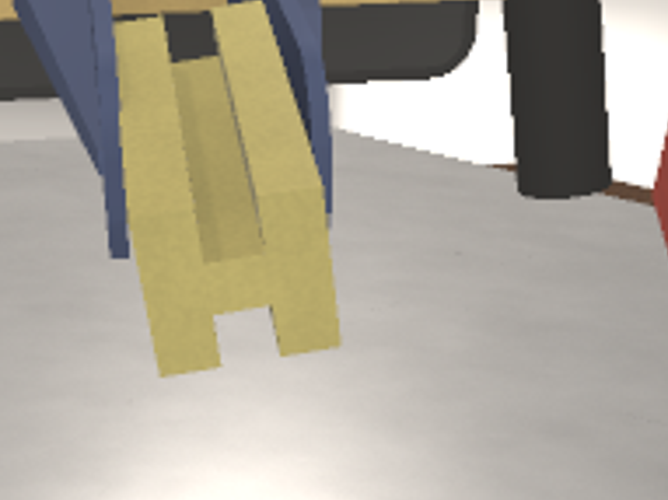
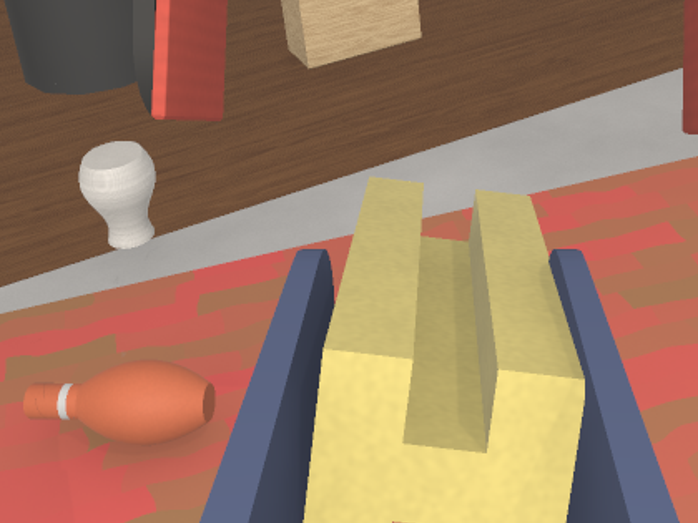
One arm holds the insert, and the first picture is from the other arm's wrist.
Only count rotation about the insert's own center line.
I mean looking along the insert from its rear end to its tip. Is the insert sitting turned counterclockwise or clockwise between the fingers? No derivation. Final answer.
clockwise

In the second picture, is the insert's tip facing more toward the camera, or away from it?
away
